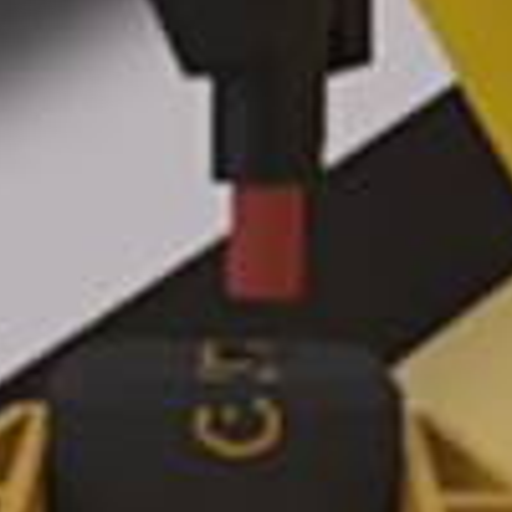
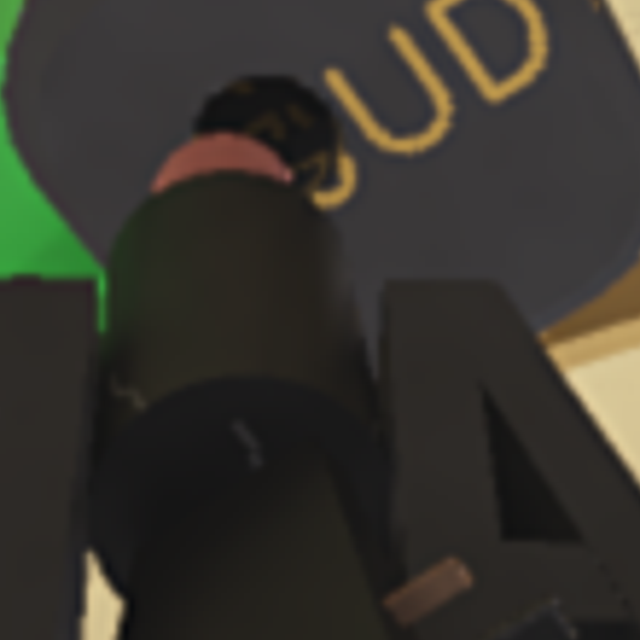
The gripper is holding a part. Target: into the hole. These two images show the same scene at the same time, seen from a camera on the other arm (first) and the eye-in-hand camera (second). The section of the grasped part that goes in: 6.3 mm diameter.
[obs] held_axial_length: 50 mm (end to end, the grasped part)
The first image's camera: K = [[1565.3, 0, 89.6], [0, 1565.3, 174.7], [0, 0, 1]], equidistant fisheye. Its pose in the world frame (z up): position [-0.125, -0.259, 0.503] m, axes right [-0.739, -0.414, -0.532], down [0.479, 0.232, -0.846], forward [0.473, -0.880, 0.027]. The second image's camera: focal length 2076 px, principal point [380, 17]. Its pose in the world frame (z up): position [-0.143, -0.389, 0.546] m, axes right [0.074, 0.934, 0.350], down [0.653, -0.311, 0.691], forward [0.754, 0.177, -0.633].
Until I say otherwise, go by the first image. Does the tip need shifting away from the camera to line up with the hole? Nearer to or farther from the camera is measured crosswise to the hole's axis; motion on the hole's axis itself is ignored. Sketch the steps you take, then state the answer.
The first image: tip at [264, 293], hole at [253, 353]
The second image: tip at [223, 197], hole at [265, 146]
Let g be the gap along the axis, d the offset away from the first image's camera, and s the offset to the right in the first image
s ≈ 0.8 mm
In the first image it looks 5.3 mm out along the axis: 0.99 g + 0.14 d = 5.3
In the second image it looks -1.9 mm across the axis (right is positive): -0.84 d - 0.55 s = -1.9
Solving: g = 5.1 mm, d = 1.7 mm
Answer: No
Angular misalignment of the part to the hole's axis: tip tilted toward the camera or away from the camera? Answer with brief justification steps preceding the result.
If it were straight, the part would be seen about 84° from end-on
It's seen about 81° from end-on
Its rear end leans 84 - 81 = 3° toward the camera, so its tip points away from the camera
Answer: Away
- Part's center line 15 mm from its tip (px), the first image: [268, 119]
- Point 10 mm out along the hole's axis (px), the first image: [256, 237]
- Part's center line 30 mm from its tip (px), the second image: [245, 547]
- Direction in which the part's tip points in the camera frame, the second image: [-0.10, -0.28, 0.95]
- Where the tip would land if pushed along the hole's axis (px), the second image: [224, 154]
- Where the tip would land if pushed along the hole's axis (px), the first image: [262, 351]
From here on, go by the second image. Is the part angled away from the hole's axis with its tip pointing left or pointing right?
Left
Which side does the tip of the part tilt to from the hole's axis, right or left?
Left
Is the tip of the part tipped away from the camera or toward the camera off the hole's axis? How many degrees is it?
Away, 2°
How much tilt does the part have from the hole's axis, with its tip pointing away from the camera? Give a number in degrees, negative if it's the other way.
2
